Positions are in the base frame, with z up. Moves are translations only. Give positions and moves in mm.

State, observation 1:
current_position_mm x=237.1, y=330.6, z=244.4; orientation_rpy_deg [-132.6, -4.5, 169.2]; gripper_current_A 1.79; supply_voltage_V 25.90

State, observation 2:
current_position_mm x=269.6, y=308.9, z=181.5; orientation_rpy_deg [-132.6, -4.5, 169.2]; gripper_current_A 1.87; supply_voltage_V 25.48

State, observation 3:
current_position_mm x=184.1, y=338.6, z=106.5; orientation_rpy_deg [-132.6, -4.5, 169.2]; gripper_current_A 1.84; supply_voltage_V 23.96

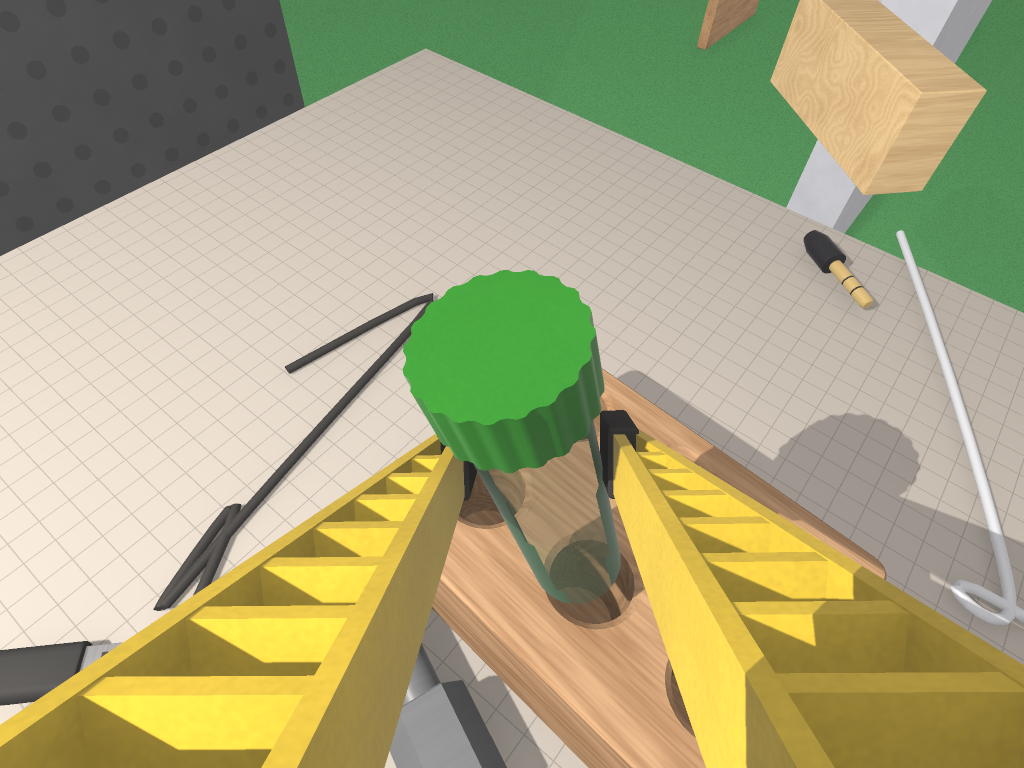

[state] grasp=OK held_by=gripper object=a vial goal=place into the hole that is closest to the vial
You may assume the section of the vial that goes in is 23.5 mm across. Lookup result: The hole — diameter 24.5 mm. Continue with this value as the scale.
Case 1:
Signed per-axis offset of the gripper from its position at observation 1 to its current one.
x=-53.0, y=8.0, z=-137.9
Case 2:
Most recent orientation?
[-132.6, -4.5, 169.2]
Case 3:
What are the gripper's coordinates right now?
x=184.1, y=338.6, z=106.5
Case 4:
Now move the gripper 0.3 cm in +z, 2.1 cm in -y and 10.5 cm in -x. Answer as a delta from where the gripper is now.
x=-105.0, y=-21.0, z=3.0
